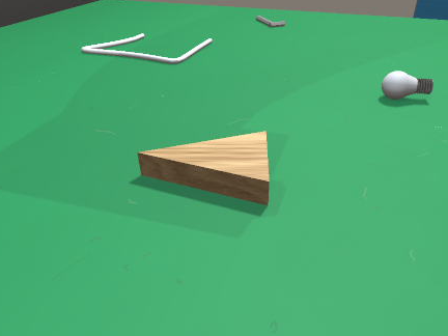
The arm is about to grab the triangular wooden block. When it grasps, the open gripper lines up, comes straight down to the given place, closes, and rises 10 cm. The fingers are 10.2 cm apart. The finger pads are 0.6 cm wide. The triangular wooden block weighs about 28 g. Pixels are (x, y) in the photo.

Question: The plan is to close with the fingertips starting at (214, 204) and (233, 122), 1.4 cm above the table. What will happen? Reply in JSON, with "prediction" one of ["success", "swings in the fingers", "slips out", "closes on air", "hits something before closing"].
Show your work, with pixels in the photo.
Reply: Way in: clear.
The fingers overlap it by 0.3 cm from their tips.
Width at the pads: 4.4 cm
Once gripped, the pads press on it about 20° from head-on.
Weight: about 28 g
Center of mass: (224, 164), 0.1 cm horizontally from the middle of where it's gripped
The pads can hold that.
Answer: {"prediction": "success"}
